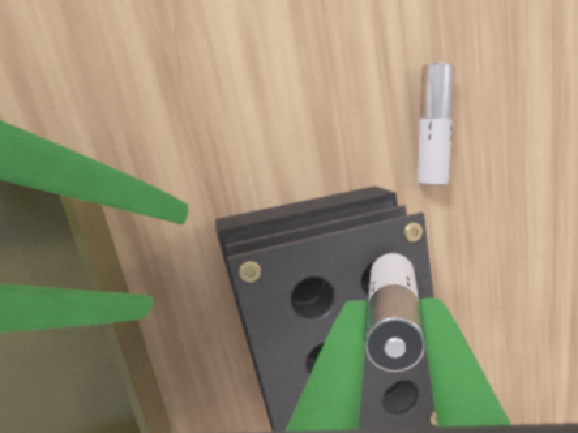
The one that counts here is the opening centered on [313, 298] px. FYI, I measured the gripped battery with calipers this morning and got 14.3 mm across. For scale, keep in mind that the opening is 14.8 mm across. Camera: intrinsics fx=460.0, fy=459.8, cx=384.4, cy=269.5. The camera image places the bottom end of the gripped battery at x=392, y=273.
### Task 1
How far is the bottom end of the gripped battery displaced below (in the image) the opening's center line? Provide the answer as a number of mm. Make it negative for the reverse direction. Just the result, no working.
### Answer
-7.6
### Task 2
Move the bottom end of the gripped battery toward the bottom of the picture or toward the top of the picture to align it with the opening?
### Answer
down
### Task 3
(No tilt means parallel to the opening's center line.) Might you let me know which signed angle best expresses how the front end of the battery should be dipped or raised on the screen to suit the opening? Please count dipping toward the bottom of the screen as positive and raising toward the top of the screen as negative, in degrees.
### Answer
+2°
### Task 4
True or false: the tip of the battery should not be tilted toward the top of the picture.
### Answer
True
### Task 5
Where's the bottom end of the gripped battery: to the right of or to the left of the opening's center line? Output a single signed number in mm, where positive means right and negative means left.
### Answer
25.9
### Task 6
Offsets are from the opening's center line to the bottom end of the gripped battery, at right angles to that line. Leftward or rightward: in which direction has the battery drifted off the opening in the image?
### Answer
Rightward
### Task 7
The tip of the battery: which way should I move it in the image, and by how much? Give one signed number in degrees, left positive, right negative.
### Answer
20°
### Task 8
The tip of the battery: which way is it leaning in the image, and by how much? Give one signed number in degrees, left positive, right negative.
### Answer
-20°
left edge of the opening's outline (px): x=291, y=301
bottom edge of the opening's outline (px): x=314, y=319
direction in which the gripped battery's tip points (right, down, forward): [0.00, -0.33, 0.94]
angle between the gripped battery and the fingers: 0°
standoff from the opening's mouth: 5.5 mm
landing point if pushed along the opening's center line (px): x=386, y=269
